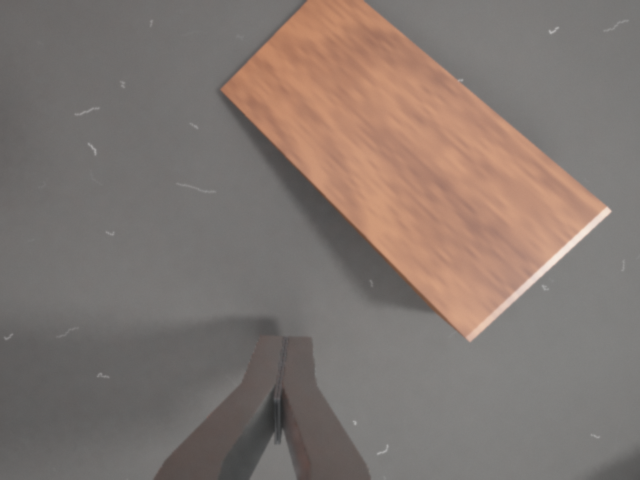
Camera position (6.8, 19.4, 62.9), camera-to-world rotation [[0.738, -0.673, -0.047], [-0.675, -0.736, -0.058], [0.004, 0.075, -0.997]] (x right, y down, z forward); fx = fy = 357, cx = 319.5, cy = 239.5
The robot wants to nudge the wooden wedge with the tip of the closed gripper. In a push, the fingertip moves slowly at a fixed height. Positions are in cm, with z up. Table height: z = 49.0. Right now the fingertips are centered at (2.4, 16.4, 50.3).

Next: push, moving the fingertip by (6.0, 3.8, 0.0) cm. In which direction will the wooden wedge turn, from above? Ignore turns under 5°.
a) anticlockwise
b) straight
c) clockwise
c
